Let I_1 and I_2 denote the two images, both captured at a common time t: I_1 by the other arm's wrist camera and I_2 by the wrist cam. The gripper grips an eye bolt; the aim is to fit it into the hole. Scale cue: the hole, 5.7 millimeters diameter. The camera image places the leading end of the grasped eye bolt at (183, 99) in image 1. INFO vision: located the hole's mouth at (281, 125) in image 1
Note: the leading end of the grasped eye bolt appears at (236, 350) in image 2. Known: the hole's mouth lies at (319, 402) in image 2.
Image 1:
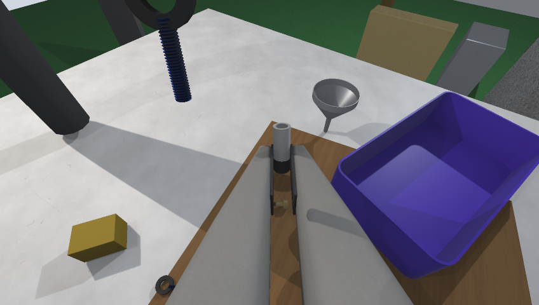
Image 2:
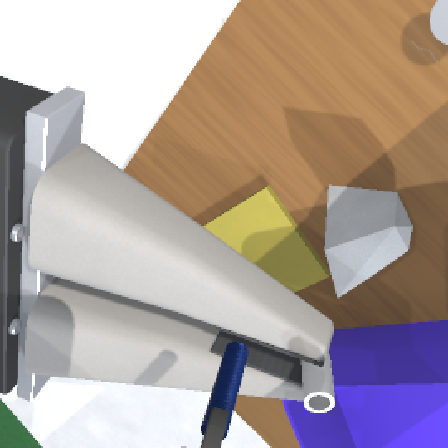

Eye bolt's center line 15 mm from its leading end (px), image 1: (171, 47)
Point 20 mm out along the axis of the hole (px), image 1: (281, 81)
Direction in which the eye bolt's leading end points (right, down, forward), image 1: [0.00, 0.80, 0.60]
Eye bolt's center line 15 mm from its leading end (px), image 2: (221, 403)
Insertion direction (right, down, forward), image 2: [0.09, -0.59, 0.80]
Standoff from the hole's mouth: 21.1 mm
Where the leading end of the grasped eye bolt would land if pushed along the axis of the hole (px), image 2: (241, 288)
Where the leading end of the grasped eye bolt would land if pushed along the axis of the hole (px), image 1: (196, 158)

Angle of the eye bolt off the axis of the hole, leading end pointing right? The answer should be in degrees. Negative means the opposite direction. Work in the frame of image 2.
8

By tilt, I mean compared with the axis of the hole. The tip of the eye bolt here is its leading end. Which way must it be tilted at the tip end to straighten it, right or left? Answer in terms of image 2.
left

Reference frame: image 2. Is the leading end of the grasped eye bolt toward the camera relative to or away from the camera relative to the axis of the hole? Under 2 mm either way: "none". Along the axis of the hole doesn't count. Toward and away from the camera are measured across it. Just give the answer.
Toward

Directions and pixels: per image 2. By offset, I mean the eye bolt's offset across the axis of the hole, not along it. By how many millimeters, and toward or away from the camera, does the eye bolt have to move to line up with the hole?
37.4 mm away from the camera.

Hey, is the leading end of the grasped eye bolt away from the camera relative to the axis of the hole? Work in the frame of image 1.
No

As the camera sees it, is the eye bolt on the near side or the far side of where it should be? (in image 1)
the near side
